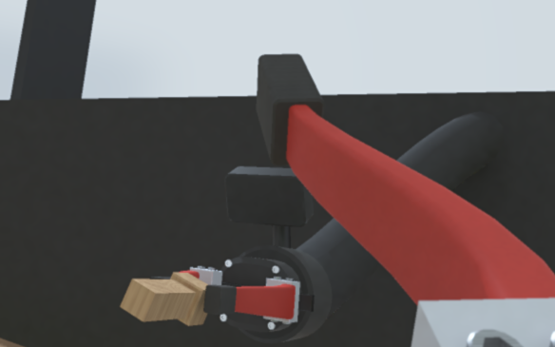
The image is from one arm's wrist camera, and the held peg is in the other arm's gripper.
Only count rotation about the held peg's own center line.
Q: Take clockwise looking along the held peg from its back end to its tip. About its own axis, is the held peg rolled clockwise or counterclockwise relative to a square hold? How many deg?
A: counterclockwise, 20°
